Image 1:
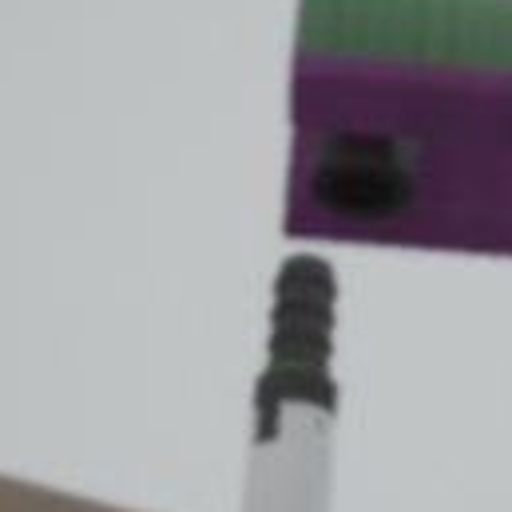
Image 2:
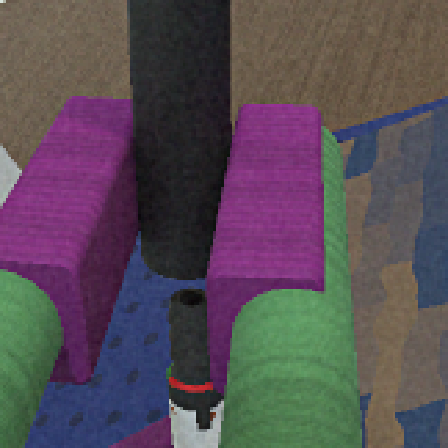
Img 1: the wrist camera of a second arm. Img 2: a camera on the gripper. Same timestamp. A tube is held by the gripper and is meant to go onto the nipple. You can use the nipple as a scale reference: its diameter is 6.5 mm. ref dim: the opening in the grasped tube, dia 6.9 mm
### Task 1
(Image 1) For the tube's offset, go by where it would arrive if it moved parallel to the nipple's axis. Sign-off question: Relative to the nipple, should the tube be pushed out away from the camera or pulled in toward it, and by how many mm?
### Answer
In toward the camera, 0.6 mm

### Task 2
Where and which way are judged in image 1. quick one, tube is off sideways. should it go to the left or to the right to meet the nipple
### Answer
to the left

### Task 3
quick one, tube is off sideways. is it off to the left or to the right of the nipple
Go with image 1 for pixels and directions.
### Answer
to the right

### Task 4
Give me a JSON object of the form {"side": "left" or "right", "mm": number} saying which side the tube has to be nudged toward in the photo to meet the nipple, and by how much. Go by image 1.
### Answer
{"side": "left", "mm": 4.6}
